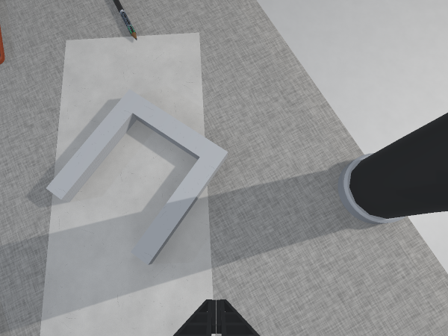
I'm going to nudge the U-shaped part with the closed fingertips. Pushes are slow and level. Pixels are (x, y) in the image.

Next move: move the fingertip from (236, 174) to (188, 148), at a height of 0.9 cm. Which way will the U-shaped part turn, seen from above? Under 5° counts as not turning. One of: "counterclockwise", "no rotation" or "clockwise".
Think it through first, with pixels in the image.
In the image, it goes mostly left.
The center of mass is at (148, 161).
The push's line passes above the center of mass.
Pushing left, above the center of mass, turns it counterclockwise.
Answer: counterclockwise
